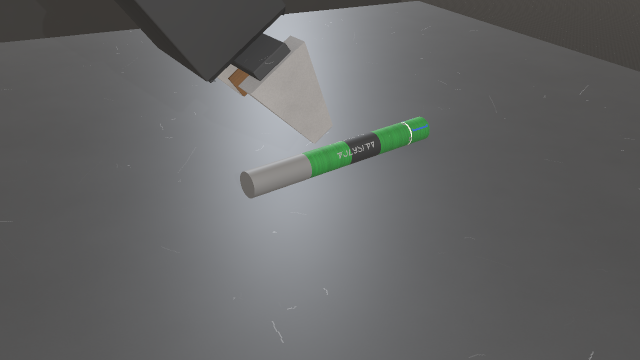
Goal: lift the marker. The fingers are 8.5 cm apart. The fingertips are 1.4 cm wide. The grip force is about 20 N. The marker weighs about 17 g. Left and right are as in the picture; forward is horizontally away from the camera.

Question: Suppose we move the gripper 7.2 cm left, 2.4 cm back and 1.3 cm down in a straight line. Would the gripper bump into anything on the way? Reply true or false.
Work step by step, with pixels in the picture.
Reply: Path of the gripper's tip: (282, 109) to (155, 145)
Height above the table: 4.0 cm to 2.7 cm
Nothing is in the way.
Answer: false
